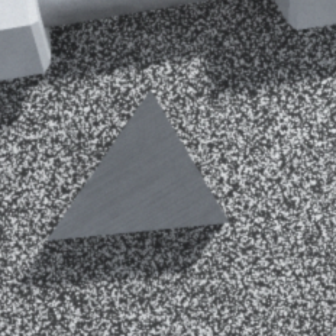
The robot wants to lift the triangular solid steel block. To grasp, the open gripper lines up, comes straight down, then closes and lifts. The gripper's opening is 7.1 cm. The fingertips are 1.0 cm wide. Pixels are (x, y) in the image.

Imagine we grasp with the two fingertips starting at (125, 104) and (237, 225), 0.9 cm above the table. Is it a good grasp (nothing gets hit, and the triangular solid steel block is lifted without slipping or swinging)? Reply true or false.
true
